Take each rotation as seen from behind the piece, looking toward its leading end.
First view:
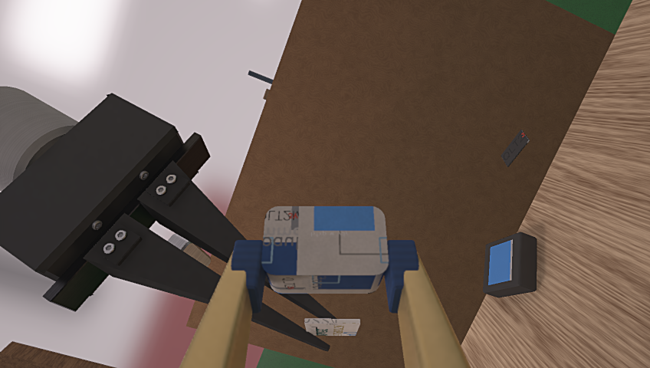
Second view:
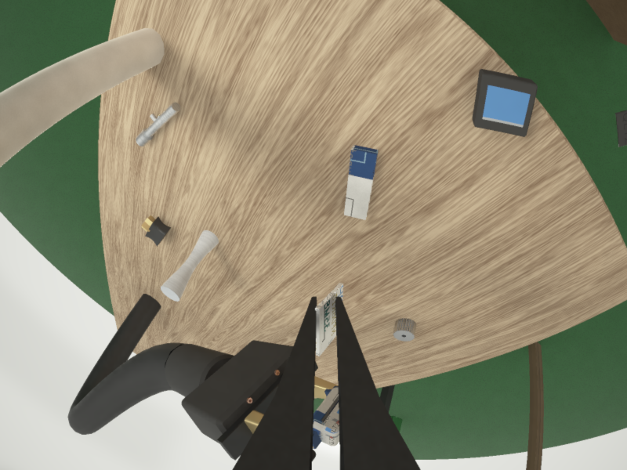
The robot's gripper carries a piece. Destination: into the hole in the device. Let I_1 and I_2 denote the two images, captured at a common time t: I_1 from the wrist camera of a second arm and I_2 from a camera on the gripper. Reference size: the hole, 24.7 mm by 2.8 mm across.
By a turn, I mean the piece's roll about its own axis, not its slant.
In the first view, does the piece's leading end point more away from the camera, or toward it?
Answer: Toward

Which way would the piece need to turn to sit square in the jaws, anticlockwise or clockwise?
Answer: Anticlockwise

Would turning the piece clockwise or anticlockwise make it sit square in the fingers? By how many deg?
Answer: Anticlockwise, 30°
